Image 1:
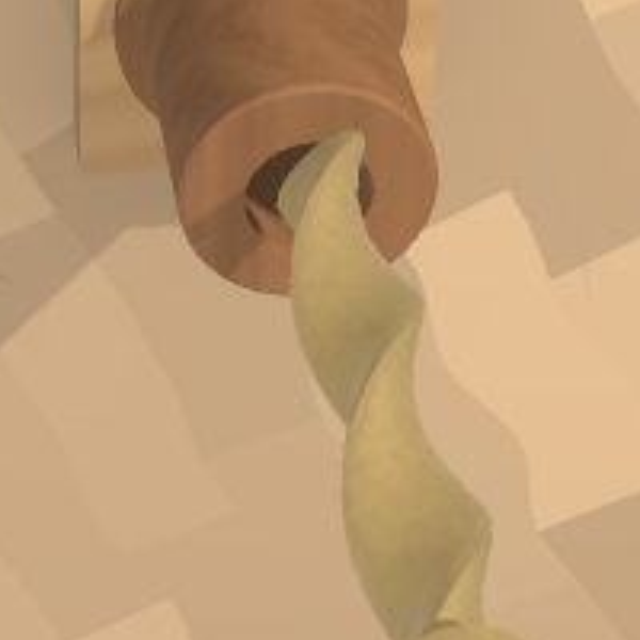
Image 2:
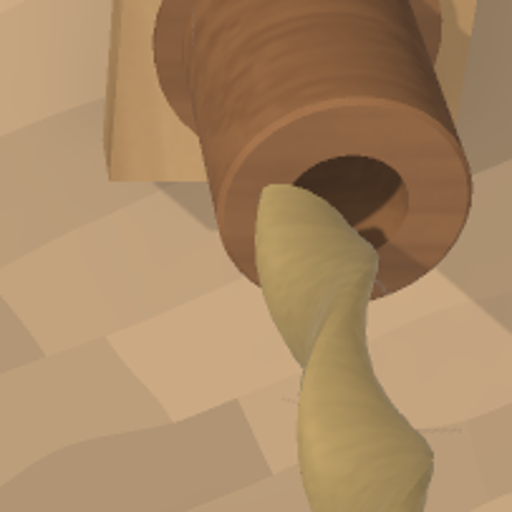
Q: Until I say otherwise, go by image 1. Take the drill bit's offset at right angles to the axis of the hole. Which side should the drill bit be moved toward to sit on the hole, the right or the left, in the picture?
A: left
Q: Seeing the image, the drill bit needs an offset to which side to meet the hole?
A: The left
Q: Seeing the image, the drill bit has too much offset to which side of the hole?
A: The right
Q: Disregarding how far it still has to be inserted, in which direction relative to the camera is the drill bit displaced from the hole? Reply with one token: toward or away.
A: toward
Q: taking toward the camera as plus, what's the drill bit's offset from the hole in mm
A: +3 mm
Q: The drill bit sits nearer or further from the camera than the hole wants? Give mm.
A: Nearer, 3 mm.
